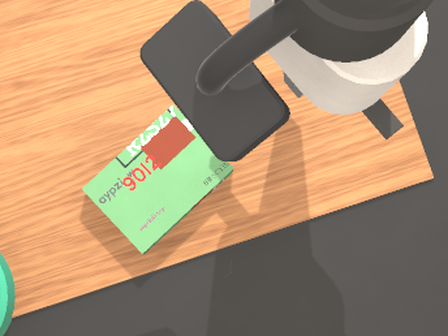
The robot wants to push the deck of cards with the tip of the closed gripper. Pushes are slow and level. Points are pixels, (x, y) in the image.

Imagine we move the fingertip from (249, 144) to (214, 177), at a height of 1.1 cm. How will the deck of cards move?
It slides, and turns clockwise by about 10° (seen from above).
